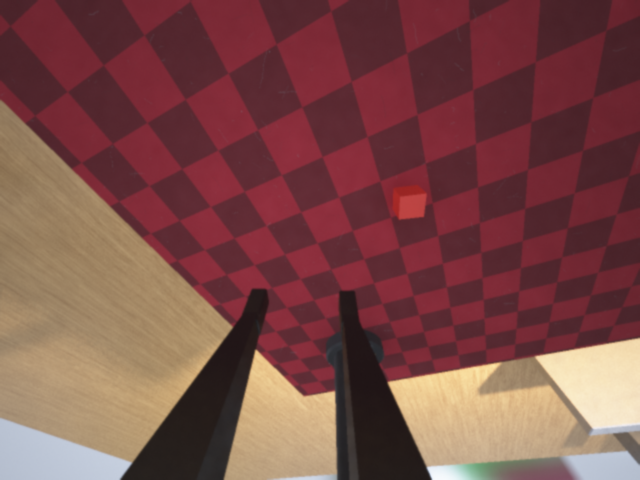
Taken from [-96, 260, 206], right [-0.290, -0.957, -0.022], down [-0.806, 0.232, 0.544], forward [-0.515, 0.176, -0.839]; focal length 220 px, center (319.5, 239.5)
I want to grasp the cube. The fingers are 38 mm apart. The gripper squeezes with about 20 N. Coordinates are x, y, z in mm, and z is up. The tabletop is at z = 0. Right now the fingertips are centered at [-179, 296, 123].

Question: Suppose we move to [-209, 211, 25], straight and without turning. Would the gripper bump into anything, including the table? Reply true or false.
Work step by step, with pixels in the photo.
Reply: Path of the gripper's tip: [303, 296] to [411, 220]
Height above the table: 123 mm to 25 mm
Nothing is in the way.
Answer: false
